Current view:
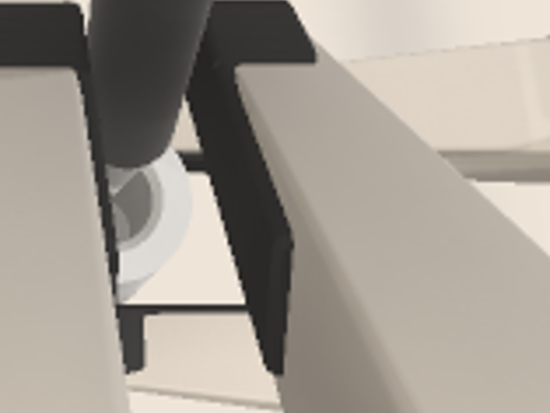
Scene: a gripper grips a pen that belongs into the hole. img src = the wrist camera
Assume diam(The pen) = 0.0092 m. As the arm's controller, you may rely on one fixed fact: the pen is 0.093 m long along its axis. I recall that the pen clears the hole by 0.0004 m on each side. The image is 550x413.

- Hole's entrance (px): (109, 197)
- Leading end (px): (112, 190)
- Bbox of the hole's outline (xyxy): [64, 152, 153, 242]
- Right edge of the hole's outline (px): (153, 197)
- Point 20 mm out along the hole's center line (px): (124, 162)
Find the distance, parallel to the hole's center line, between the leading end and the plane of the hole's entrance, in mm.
Hard to tell when looking along the axis: about 0 to 7 mm. A look from the side would help.
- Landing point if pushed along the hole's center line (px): (109, 197)
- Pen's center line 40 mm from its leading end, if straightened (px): (152, 101)
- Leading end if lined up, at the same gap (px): (111, 191)
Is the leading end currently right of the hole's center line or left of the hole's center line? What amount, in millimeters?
0 mm
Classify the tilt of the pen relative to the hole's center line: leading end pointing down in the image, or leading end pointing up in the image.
Down
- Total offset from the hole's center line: 0 mm
